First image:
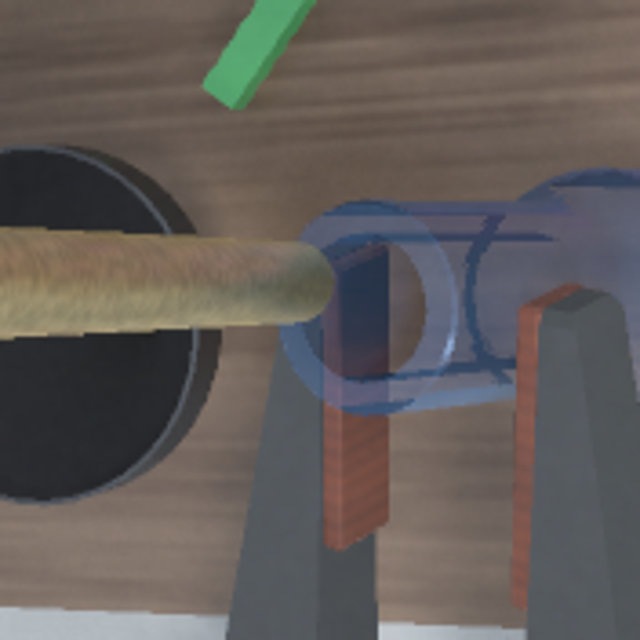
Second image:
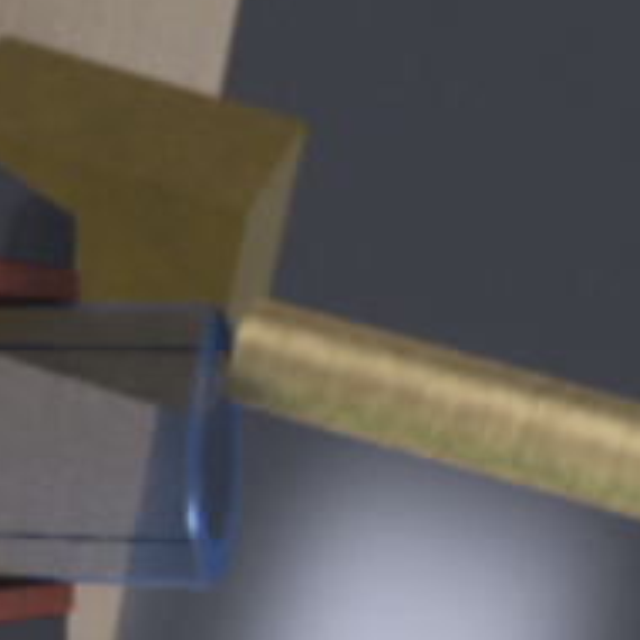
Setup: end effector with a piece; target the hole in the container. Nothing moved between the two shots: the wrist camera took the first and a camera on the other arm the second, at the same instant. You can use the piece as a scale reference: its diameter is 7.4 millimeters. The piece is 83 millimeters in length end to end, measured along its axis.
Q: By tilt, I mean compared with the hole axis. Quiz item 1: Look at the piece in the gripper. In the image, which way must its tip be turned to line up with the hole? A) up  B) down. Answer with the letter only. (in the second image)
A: B

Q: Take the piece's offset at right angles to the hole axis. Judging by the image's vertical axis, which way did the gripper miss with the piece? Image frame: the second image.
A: Up

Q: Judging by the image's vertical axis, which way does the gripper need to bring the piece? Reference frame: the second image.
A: Down

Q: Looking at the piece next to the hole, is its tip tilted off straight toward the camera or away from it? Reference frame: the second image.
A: Its tip is tilted off toward the camera.

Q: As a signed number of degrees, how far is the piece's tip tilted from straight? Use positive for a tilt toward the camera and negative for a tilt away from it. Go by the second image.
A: +4°

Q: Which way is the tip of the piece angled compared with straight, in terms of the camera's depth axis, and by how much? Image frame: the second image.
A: Toward the camera, 4°

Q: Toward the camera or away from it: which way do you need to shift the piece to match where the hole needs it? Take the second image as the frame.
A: Toward

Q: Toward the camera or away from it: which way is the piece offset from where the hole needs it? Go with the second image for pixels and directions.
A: Away

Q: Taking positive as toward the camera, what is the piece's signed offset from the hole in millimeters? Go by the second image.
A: -1 mm
